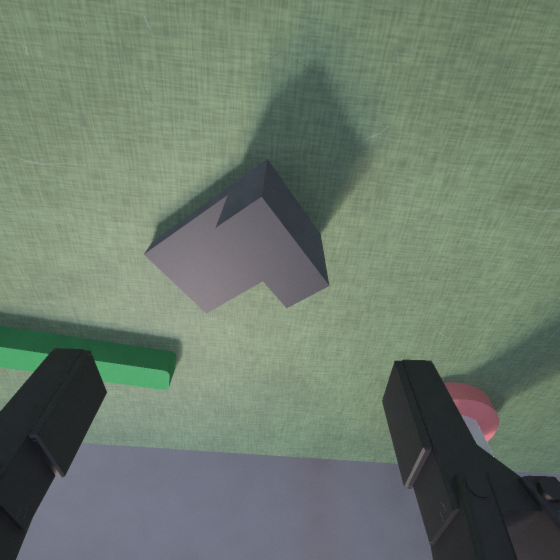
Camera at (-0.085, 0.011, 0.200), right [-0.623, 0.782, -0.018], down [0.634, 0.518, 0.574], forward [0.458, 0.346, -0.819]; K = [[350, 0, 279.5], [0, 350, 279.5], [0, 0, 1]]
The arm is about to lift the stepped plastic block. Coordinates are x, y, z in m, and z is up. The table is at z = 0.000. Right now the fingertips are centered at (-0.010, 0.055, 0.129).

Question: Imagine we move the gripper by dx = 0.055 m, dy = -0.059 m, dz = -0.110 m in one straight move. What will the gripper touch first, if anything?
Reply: The stepped plastic block

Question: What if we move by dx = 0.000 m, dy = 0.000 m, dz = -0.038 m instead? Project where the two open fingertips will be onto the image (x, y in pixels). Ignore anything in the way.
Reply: (141, 296) and (365, 304)

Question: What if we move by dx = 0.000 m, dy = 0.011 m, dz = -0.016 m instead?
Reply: (148, 349) and (397, 357)

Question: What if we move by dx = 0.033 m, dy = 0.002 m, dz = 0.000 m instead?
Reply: (69, 421) and (320, 430)

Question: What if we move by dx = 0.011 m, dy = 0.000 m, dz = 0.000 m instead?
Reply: (86, 389) and (360, 398)

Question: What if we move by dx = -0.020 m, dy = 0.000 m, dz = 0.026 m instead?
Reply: (83, 417) and (484, 430)

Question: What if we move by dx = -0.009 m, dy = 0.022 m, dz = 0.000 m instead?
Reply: (177, 387) and (455, 396)
